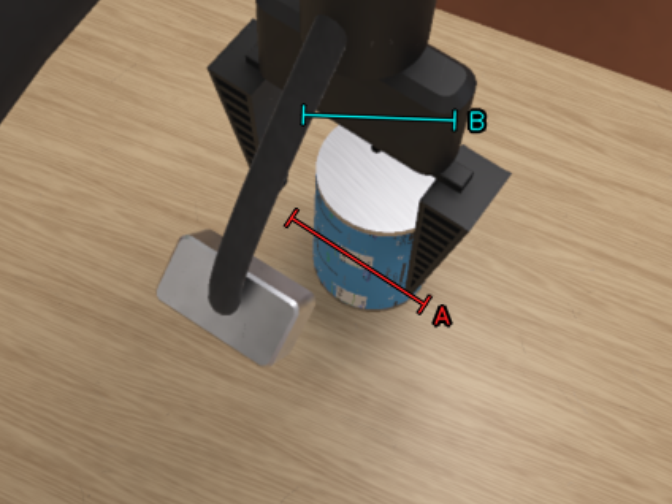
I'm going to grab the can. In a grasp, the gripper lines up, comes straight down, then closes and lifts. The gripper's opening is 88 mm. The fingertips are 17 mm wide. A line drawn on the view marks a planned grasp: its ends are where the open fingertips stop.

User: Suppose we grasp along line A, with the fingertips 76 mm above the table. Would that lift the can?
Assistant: No.
